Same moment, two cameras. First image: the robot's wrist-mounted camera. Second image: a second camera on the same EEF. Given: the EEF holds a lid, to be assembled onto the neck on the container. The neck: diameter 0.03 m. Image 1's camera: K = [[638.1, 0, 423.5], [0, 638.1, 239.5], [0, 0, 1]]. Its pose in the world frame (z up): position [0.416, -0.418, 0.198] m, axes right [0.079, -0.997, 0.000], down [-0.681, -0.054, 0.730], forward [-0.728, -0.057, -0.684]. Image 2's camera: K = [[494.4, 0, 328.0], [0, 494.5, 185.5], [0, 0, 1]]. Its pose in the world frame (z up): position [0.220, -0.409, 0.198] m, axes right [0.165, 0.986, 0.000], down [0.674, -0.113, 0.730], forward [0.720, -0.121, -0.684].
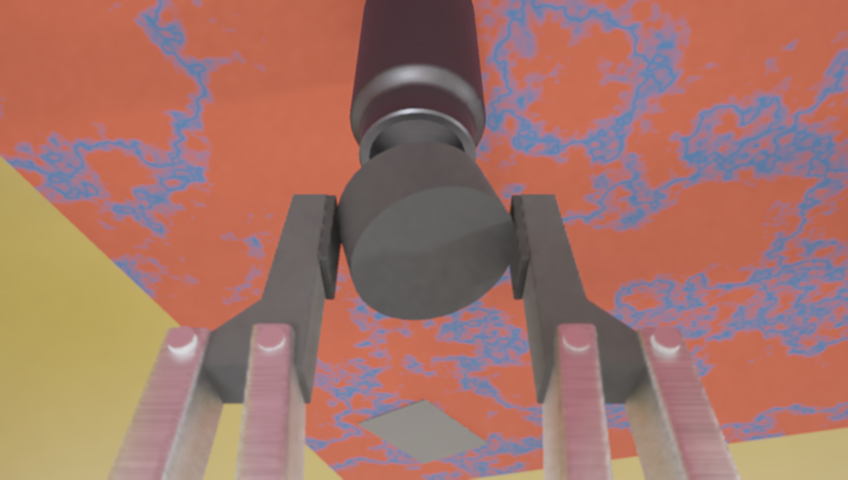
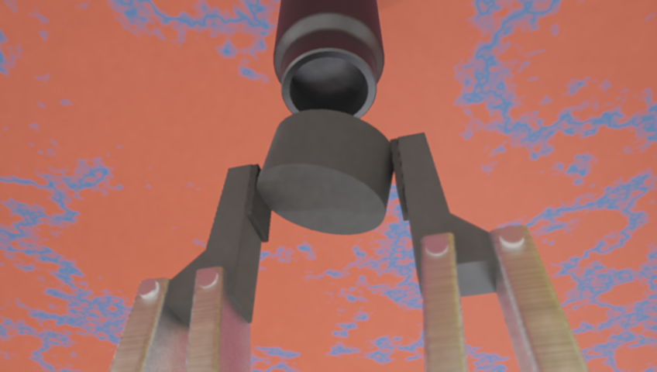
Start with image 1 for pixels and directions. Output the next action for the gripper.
Tilt the lid's tail end 15° left and 8° to the far side, pivoting on its leading end. Move the lid 0.7 mm right and 4.1 mm to the far side. Then guide it straight on.
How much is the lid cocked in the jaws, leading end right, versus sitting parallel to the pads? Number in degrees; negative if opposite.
-15
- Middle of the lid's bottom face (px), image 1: (413, 209)
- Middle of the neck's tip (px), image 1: (417, 159)
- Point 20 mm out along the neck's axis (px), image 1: (416, 214)
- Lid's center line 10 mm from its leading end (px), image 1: (425, 236)
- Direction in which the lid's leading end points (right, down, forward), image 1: [-0.27, -0.61, 0.75]
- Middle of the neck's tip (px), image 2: (328, 91)
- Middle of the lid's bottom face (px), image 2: (334, 150)
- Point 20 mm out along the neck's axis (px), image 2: (328, 134)
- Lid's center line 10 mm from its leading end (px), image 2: (326, 179)
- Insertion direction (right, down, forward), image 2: [0.00, -0.73, 0.68]
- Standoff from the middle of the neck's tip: 22.7 mm
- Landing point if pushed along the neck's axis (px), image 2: (334, 101)
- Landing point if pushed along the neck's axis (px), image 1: (414, 146)
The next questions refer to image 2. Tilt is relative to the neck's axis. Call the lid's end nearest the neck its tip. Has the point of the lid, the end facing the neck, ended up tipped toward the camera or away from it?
Toward the camera
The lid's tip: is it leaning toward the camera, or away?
toward
